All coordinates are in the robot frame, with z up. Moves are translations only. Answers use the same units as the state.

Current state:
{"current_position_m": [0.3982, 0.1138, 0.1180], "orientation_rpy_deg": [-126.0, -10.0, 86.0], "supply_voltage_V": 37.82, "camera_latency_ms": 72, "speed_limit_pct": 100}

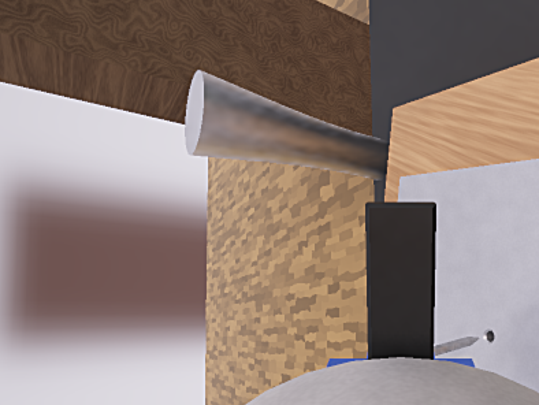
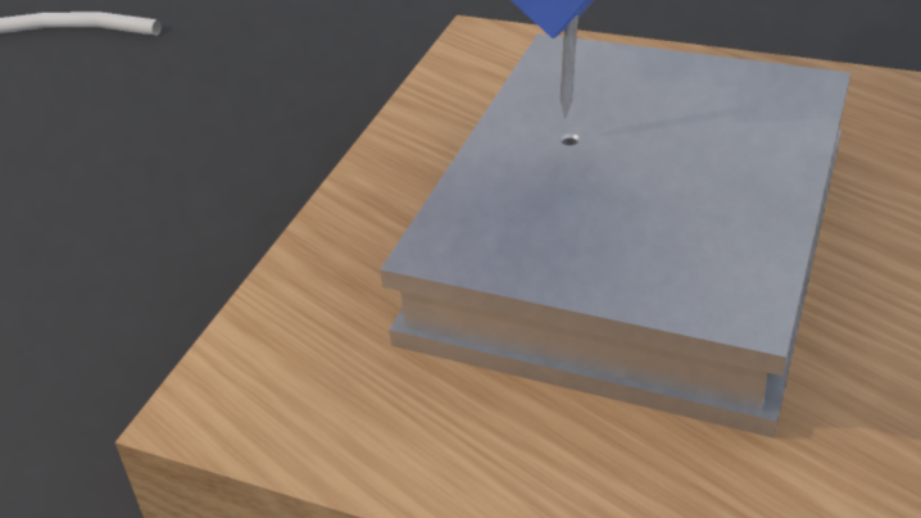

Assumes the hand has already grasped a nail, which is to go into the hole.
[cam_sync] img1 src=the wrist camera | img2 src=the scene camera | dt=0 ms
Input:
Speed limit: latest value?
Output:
100%

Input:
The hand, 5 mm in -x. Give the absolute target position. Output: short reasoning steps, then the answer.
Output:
Now at [0.3982, 0.1138, 0.1180]
Move by [-0.0050, 0.0000, 0.0000]
x: 0.3982 - 0.0050 = 0.3932
y: 0.1138 + 0.0000 = 0.1138
z: 0.1180 + 0.0000 = 0.1180
So: [0.3932, 0.1138, 0.1180]

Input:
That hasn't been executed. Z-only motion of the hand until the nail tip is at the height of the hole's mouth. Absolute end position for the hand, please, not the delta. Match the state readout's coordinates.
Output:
[0.3982, 0.1138, 0.1115]
